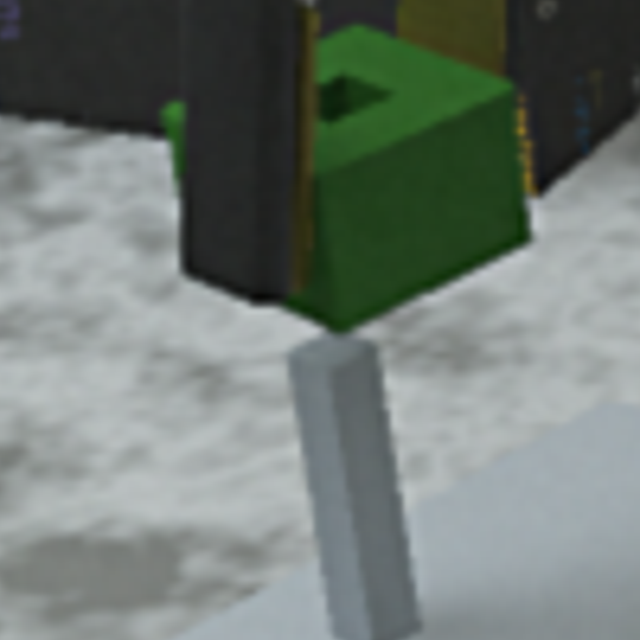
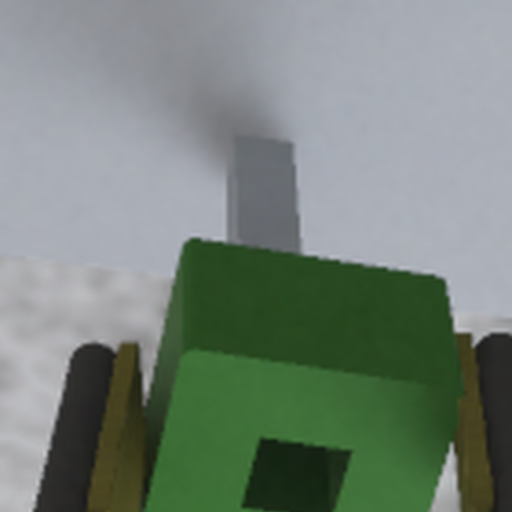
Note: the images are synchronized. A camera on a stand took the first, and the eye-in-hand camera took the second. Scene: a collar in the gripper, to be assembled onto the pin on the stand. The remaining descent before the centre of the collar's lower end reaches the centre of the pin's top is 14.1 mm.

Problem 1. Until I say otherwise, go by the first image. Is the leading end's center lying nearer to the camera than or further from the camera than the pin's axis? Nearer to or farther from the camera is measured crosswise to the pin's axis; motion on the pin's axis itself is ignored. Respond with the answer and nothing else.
nearer
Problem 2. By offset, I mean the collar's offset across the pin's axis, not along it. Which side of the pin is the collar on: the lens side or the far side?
the lens side
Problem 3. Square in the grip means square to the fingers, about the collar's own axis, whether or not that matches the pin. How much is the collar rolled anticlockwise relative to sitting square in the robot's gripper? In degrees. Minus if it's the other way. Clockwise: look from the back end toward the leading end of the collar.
-15
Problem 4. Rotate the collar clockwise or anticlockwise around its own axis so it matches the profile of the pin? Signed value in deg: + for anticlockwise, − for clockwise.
2
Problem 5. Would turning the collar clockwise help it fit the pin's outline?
No.
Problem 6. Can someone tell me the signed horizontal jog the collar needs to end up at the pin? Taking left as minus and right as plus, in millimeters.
-4.7 mm
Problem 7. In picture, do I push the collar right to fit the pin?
No
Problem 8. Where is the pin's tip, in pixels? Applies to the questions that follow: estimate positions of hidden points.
(331, 348)
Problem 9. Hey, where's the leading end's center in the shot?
(361, 255)
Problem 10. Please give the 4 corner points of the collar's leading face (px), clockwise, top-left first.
(184, 267), (381, 176), (539, 243), (340, 339)
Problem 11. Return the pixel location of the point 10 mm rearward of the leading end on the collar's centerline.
(348, 171)
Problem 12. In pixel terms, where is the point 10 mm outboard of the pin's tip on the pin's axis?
(319, 267)
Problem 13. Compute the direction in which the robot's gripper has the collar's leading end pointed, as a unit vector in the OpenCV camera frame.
[0.10, 0.87, 0.49]
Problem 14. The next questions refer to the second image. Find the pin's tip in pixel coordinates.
(268, 342)
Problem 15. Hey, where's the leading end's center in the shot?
(289, 361)
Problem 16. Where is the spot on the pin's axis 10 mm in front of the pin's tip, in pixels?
(271, 398)
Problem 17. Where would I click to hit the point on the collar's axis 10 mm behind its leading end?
(292, 422)
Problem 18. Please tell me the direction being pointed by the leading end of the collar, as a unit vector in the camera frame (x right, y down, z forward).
[0.00, -0.54, 0.84]
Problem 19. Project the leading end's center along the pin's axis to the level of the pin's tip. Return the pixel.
(284, 282)
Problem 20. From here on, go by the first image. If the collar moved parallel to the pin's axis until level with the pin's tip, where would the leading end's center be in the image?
(378, 370)
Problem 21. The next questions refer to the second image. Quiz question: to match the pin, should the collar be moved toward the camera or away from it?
Away from it
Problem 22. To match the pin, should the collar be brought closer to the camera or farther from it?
Farther
